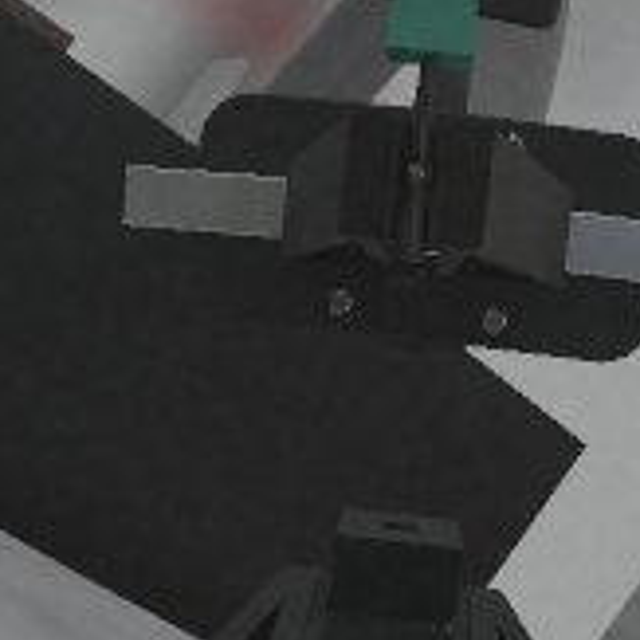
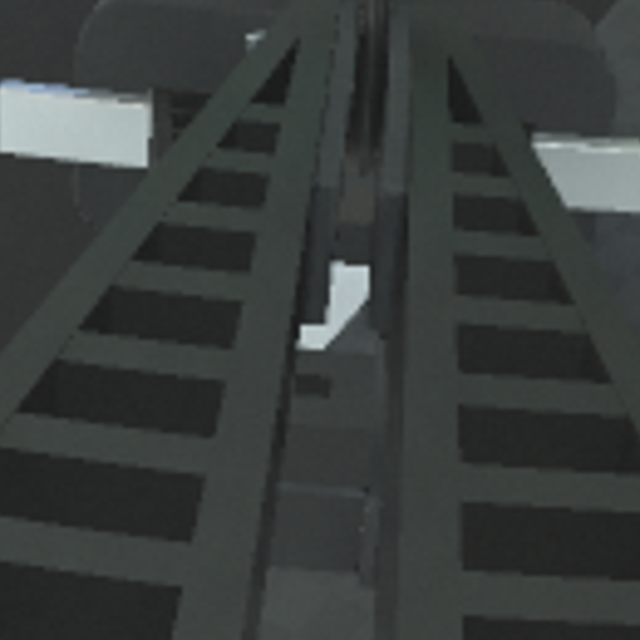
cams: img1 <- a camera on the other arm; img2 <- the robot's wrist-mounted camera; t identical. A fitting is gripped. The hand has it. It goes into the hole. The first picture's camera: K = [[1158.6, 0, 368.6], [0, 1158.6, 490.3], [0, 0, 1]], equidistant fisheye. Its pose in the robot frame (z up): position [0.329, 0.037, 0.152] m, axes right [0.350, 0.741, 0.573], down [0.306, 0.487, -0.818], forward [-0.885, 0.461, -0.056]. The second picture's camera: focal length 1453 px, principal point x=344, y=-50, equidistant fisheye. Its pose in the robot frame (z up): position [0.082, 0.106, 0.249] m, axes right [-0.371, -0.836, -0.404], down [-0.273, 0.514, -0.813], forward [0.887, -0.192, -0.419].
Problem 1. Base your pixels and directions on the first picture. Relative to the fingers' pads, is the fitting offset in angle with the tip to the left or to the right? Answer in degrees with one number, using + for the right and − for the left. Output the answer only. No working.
0
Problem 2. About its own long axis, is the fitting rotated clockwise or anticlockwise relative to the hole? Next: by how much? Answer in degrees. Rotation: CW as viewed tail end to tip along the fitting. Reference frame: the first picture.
Hard to tell from this view: somewhere between 30° clockwise and 25° anticlockwise. A closer look or another angle would help.
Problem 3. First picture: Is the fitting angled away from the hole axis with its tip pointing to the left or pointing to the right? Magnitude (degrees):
0°
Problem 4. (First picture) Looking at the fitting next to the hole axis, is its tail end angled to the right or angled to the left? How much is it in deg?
0°
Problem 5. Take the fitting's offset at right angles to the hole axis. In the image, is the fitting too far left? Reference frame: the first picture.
Yes
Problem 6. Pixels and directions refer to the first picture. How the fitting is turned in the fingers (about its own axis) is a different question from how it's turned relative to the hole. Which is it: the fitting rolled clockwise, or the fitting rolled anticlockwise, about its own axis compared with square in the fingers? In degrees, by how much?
Unclear from this view: probably between 17° clockwise and 38° anticlockwise. I'd look again from closer, or from another side.
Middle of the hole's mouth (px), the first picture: x=400, y=527
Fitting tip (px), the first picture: x=399, y=330
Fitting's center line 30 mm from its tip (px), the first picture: x=429, y=71
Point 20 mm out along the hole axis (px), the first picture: x=420, y=357
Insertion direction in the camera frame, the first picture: [-0.11, 0.97, 0.20]
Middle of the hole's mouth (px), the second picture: x=313, y=385
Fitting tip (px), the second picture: x=355, y=218
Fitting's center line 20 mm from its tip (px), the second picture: x=372, y=47
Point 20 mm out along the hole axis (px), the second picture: x=327, y=238
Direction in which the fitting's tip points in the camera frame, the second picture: [-0.09, 0.93, 0.35]
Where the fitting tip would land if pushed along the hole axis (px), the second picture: x=337, y=387
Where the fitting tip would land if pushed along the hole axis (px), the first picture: x=377, y=524
